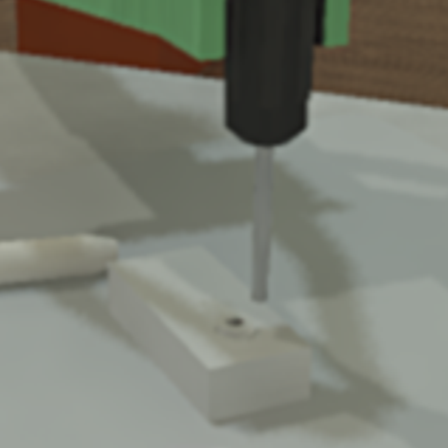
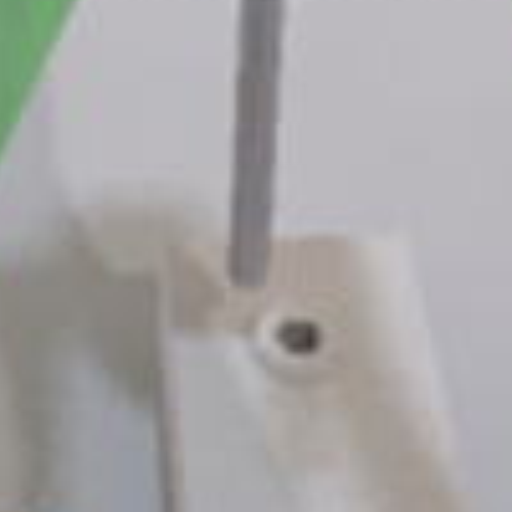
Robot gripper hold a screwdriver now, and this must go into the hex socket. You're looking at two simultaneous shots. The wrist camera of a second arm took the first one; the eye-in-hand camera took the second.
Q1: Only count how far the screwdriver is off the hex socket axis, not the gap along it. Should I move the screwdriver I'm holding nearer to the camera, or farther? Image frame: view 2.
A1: I should move it nearer.

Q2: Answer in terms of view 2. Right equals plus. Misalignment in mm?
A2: -5.0 mm

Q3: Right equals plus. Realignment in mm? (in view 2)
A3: 5.0 mm

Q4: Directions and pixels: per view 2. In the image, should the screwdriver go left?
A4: No
